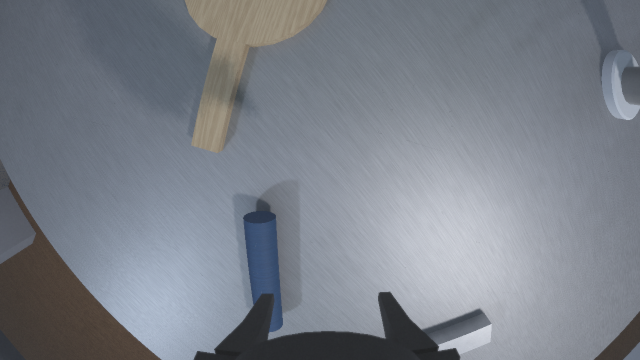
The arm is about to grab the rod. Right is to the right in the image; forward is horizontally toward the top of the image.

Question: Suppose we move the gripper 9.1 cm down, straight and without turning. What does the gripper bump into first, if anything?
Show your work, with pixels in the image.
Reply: Path of the gripper's tip: (326, 297) to (325, 224)
Height above the table: 13.3 cm to 4.2 cm
Nothing is in the way.
Answer: Nothing
